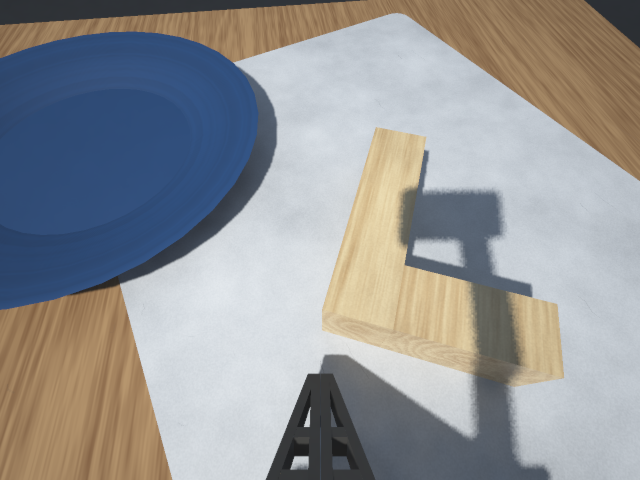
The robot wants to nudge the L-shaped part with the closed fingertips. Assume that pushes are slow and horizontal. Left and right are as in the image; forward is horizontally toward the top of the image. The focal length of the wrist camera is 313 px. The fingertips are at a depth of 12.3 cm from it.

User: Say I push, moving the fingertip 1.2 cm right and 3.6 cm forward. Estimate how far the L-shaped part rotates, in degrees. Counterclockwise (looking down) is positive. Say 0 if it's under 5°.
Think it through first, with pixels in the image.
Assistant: The push goes from [320, 380] to [347, 292].
In the image, it goes mostly up.
The center of mass is at [403, 259].
The push's line passes left of the center of mass.
Pushing up, left of the center of mass, turns it clockwise.
Answer: -10

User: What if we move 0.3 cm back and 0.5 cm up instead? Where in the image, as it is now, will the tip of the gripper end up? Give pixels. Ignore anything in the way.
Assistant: [320, 388]
